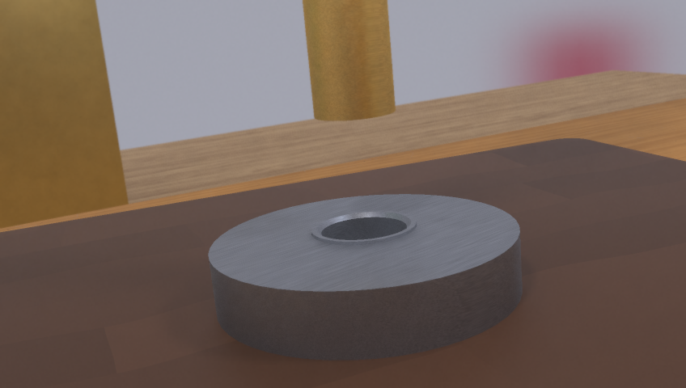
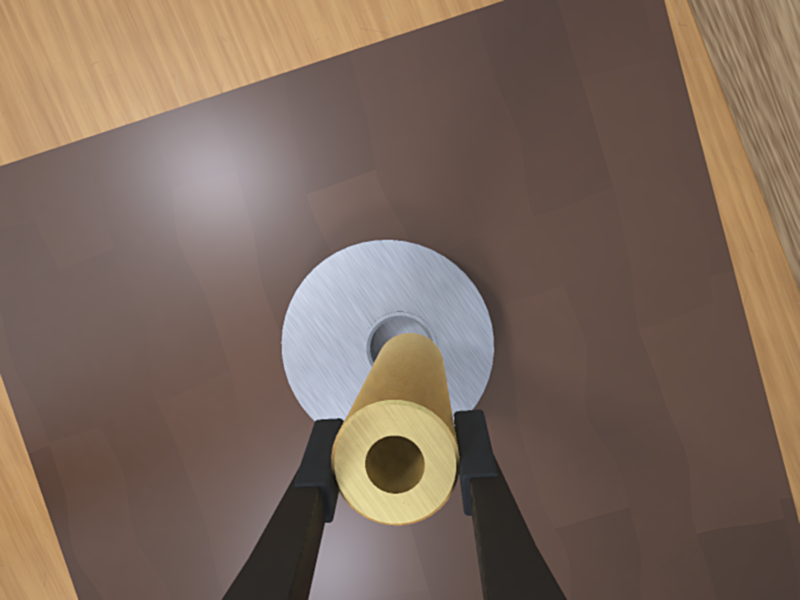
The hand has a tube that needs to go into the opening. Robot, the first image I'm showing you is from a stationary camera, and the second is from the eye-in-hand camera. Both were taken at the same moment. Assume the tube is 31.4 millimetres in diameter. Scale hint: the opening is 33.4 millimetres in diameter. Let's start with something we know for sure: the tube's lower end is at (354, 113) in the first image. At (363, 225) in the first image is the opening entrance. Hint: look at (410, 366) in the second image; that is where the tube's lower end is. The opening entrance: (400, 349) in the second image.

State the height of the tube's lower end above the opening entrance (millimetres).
43

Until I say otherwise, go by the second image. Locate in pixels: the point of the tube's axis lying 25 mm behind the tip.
(408, 378)

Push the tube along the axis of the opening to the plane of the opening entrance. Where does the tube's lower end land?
(412, 350)

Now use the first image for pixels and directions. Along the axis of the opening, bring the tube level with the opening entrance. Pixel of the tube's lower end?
(364, 220)

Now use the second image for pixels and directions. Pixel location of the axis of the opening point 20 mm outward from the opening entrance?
(398, 355)

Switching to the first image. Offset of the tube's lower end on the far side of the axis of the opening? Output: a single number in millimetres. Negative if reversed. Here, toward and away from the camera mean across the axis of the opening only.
+7

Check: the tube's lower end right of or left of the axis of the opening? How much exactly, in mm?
0 mm

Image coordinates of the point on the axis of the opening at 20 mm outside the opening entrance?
(359, 175)

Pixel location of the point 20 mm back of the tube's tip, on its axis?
(350, 61)

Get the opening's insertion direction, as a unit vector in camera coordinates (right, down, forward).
[0.09, 0.97, 0.24]

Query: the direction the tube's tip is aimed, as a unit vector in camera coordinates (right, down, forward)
[0.09, 0.97, 0.24]
